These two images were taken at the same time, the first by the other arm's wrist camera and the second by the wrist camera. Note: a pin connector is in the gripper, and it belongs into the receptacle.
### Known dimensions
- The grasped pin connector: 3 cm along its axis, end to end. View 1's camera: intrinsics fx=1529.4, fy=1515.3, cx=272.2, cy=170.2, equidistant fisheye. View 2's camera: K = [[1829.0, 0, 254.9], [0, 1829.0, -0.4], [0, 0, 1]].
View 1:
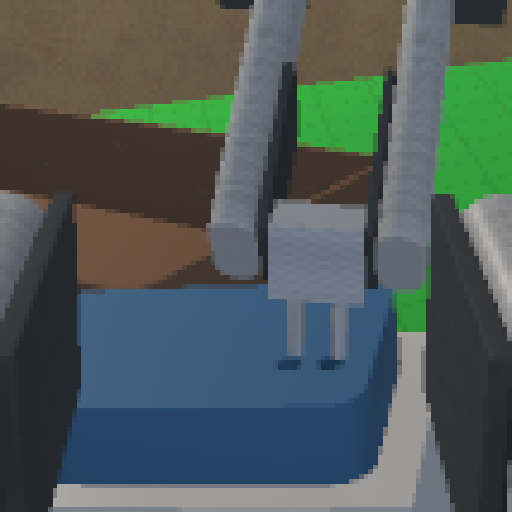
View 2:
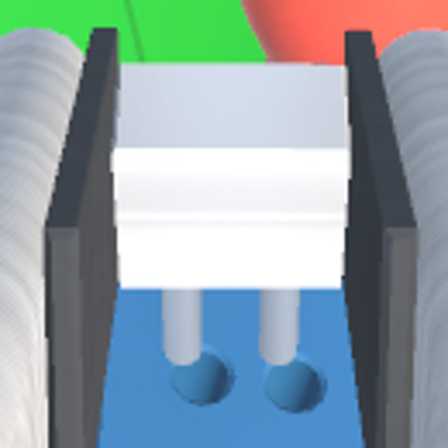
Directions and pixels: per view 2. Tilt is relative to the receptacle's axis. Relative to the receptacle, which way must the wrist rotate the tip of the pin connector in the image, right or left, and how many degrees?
Left, 10.2 degrees

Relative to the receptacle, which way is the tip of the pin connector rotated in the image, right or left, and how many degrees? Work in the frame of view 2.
Right, 10.2 degrees

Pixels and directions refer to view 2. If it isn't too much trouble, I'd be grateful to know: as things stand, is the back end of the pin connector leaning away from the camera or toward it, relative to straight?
Away

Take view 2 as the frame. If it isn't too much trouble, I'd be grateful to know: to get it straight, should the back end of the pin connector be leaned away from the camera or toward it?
Toward

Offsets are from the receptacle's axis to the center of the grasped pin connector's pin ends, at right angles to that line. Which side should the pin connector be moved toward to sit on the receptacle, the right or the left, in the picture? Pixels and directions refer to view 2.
right
